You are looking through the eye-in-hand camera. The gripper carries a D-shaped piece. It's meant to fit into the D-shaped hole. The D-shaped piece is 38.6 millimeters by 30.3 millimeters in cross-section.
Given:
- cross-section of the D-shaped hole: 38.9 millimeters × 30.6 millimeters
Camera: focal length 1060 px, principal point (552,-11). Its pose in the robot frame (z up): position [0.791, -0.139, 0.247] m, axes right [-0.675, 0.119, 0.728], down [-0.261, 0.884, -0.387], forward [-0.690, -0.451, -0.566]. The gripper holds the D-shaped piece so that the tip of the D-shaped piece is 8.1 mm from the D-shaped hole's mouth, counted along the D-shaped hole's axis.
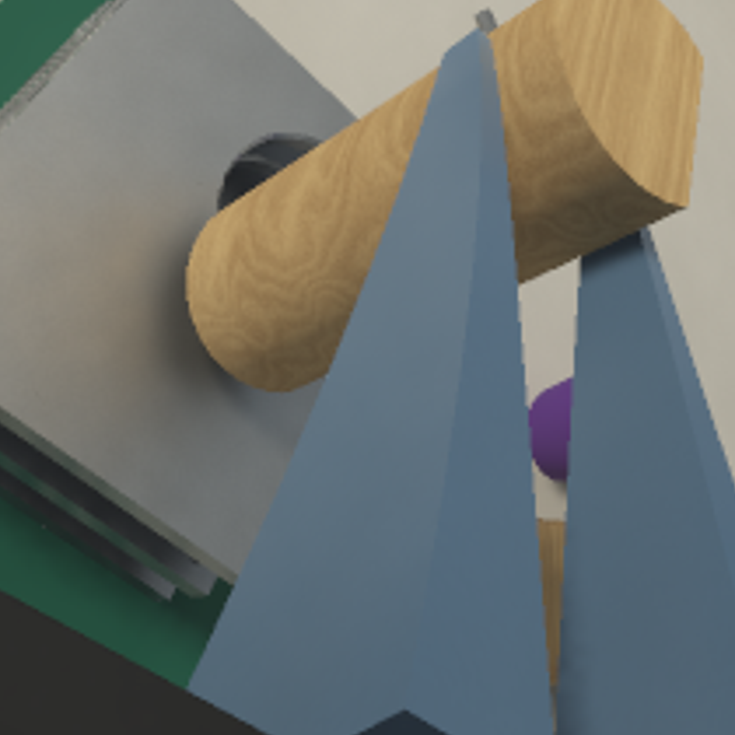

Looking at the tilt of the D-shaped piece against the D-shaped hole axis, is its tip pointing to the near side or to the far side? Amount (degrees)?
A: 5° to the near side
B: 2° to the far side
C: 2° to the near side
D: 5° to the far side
C
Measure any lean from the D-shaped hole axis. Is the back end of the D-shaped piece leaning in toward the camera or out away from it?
away
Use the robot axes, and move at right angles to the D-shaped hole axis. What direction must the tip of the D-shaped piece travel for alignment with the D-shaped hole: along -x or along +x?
-x
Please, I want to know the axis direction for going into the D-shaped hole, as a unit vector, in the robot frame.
[0.00, 0.00, -1.00]
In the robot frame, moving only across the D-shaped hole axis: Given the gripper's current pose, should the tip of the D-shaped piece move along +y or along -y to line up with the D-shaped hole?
-y
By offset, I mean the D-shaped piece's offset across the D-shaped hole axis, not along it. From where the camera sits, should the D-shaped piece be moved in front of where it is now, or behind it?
behind
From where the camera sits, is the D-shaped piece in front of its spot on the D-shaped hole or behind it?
in front
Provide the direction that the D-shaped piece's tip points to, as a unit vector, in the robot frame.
[-0.01, 0.09, -1.00]
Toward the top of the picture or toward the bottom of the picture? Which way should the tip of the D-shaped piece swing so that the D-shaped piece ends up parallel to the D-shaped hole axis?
up
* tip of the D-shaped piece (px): (276,291)
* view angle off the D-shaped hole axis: 38°
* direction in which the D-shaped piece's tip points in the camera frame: [-0.71, 0.47, 0.53]
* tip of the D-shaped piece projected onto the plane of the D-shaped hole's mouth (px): (253,300)
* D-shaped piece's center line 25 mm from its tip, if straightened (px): (356,260)
